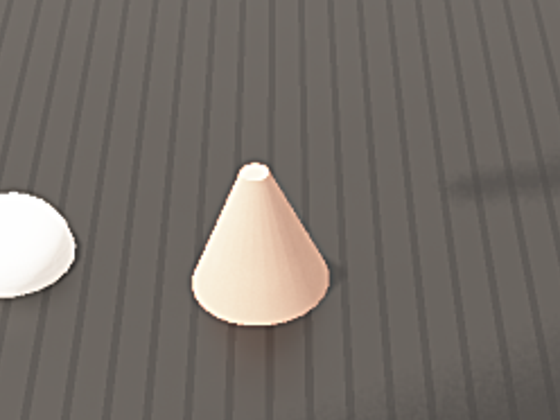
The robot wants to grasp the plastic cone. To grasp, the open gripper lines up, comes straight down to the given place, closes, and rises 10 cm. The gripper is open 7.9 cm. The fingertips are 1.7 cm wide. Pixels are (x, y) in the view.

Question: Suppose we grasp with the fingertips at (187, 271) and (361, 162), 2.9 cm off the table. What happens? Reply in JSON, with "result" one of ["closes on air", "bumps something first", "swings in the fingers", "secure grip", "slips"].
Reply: {"result": "secure grip"}
